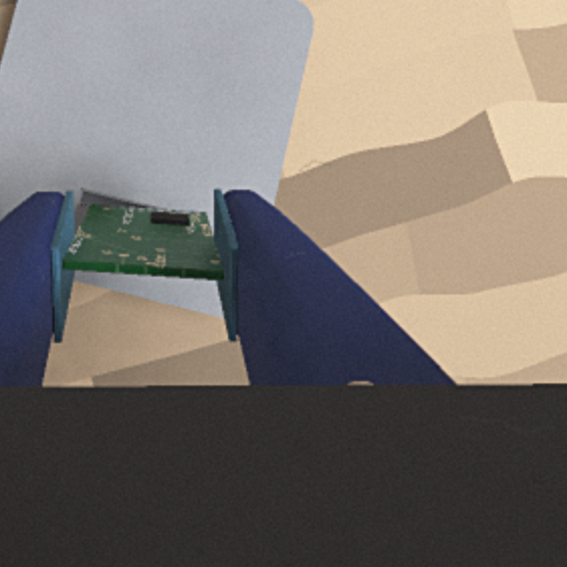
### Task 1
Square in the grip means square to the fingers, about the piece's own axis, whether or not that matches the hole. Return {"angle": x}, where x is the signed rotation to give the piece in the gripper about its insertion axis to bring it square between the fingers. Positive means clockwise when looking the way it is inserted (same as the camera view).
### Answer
{"angle": -4}

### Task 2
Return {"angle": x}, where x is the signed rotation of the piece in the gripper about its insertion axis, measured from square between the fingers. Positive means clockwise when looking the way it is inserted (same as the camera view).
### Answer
{"angle": 4}

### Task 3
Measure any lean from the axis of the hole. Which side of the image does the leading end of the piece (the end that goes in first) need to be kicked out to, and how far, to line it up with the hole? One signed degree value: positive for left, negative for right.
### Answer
2°

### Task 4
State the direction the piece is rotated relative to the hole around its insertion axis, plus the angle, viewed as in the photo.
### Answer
counterclockwise, 10°

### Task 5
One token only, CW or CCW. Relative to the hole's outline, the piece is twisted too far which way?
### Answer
CCW

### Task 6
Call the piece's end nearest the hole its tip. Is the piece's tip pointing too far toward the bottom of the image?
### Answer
No

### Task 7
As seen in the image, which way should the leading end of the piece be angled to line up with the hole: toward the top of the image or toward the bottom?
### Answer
bottom

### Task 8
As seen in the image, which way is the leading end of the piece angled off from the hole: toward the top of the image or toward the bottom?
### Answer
top

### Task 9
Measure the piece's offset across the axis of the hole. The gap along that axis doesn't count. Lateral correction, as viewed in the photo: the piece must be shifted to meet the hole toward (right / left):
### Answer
Left
